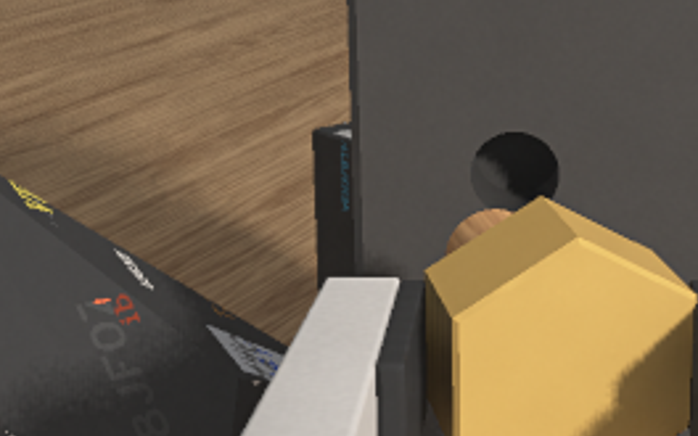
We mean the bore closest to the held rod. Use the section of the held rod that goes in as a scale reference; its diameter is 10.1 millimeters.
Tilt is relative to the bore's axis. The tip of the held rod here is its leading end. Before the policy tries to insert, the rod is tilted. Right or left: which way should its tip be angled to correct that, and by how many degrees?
Right, 14.9 degrees
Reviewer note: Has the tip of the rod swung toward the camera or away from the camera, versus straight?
The tip has swung 3.0° away from the camera.
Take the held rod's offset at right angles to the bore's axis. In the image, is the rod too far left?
Yes
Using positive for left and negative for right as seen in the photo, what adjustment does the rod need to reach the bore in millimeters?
-2 mm
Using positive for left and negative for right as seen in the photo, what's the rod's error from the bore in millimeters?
+2 mm
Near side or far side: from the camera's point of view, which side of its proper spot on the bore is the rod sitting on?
Far side
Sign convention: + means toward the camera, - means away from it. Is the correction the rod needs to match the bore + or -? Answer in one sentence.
The correction is +.
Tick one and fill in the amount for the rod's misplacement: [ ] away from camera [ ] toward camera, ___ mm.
Away from camera, 1 mm
